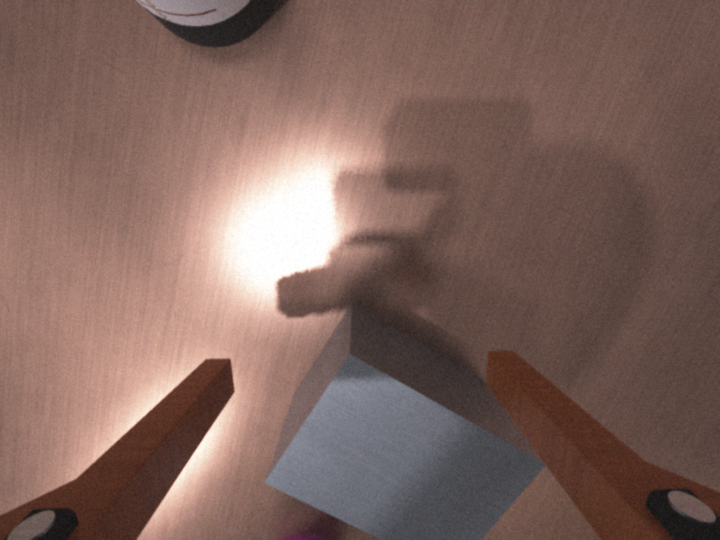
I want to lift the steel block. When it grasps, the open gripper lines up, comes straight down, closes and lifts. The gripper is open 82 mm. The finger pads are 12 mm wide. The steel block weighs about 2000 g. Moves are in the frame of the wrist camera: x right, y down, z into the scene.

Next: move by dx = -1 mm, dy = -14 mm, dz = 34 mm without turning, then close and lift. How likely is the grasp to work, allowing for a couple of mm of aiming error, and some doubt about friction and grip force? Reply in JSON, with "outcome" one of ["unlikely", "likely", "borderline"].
{"outcome": "unlikely"}
